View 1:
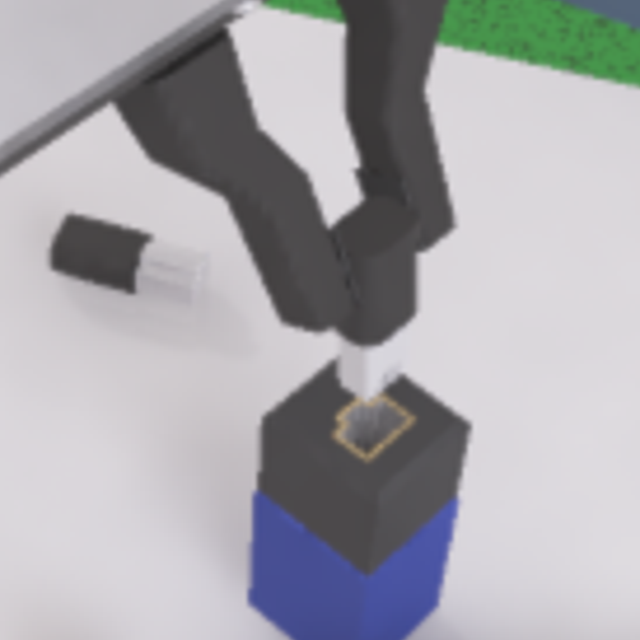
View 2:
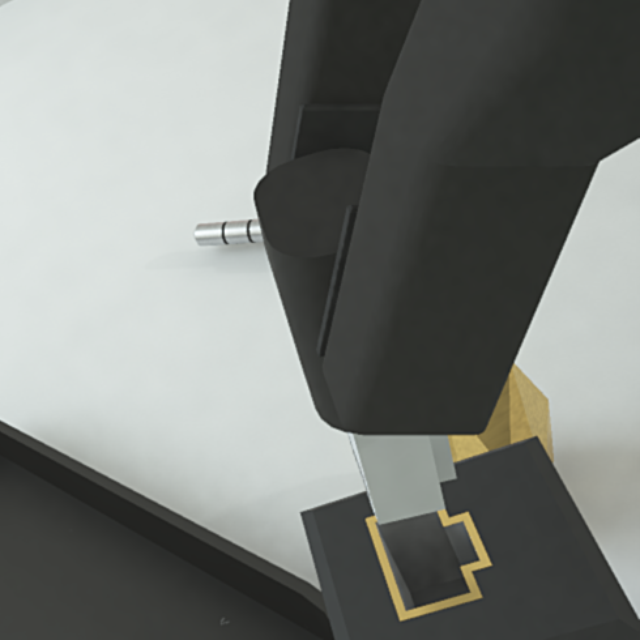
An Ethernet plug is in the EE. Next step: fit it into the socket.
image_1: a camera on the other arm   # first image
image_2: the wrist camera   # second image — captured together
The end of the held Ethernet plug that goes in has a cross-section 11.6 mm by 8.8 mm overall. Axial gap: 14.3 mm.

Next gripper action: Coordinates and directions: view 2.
Tilt the Ethernet plug's back end 7 deg left, pivoting on its lower end. Shift the Ethernet plug 1.2 mm left. Then guide it straight in.
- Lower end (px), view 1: (375, 375)
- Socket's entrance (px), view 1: (373, 426)
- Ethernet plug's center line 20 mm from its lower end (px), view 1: (374, 297)
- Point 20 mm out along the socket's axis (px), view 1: (382, 359)
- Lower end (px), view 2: (395, 474)
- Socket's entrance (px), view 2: (420, 555)
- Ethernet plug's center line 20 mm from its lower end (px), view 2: (359, 337)
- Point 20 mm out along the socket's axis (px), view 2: (368, 444)
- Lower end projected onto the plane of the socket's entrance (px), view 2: (431, 552)
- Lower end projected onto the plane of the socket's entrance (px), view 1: (368, 423)
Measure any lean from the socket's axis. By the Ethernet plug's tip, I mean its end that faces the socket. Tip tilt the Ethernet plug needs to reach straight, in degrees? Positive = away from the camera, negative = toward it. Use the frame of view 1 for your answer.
+4°
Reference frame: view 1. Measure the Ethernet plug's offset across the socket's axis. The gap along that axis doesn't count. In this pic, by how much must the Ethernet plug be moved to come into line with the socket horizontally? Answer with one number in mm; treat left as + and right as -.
-1.0 mm
